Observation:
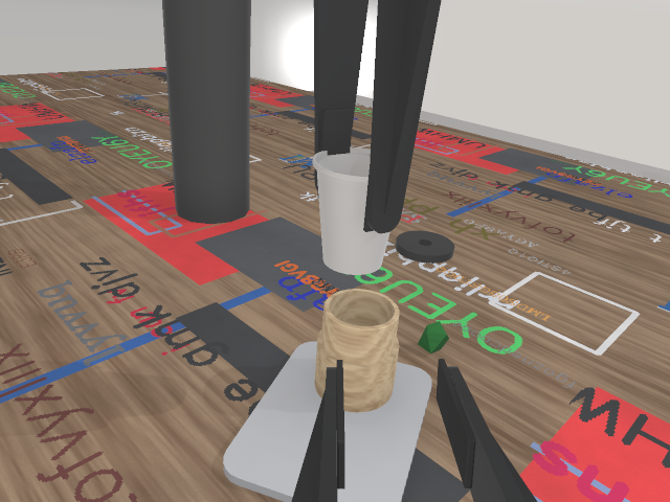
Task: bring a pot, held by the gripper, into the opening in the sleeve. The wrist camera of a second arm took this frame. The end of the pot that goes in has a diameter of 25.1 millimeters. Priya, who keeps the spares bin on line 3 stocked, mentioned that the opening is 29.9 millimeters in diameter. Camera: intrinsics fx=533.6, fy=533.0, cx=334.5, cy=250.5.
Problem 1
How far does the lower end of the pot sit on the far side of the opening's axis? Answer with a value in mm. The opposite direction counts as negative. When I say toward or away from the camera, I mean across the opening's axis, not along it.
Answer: -5
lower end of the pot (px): (352, 260)
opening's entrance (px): (361, 307)
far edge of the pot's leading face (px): (354, 247)
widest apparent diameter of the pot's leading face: 59 px
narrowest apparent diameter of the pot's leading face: 27 px
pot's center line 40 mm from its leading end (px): (360, 170)
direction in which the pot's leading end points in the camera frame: [-0.07, 0.89, 0.44]
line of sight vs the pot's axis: 62.7°
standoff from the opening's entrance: 26 mm
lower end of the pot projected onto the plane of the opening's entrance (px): (347, 311)
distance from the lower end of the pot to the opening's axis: 8 mm
